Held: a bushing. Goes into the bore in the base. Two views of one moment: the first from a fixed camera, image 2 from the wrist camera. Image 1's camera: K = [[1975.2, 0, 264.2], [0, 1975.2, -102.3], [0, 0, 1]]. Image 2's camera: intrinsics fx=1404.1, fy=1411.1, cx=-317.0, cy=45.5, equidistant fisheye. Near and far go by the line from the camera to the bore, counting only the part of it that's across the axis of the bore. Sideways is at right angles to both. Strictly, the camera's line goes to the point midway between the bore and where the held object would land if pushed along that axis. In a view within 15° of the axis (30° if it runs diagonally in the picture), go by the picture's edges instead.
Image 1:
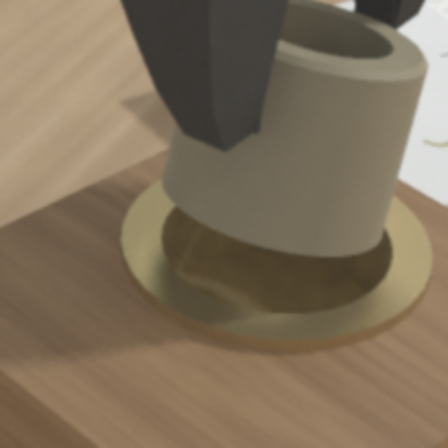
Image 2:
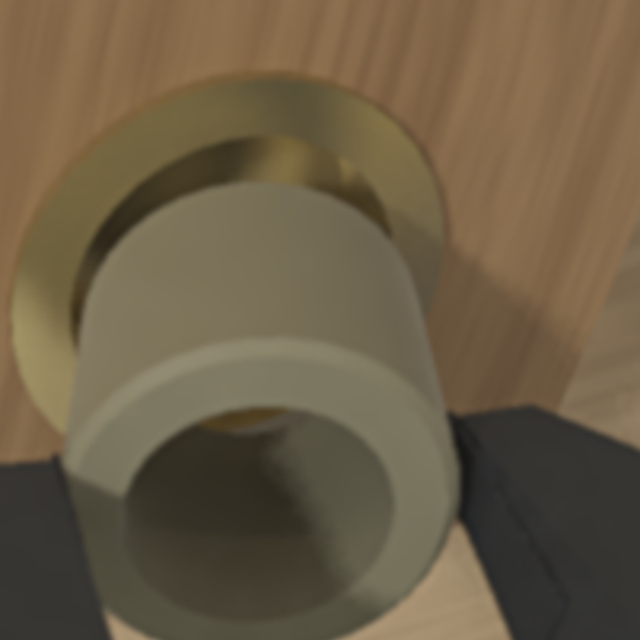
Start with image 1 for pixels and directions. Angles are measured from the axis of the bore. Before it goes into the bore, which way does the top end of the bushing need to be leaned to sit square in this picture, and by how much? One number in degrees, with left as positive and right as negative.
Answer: 9°
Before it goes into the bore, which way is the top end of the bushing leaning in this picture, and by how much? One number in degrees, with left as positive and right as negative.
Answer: -9°
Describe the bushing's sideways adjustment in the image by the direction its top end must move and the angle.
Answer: Left, 9°
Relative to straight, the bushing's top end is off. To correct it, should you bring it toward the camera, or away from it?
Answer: toward
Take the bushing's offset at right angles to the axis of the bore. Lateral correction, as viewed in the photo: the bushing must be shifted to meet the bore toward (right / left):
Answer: Right
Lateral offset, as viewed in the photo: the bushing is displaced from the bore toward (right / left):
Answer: Left
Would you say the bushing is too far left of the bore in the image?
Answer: Yes
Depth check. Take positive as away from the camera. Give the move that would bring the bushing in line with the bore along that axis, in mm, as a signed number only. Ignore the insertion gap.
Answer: -1
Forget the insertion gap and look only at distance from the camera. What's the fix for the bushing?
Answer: Move it toward the camera.
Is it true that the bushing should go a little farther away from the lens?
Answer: No
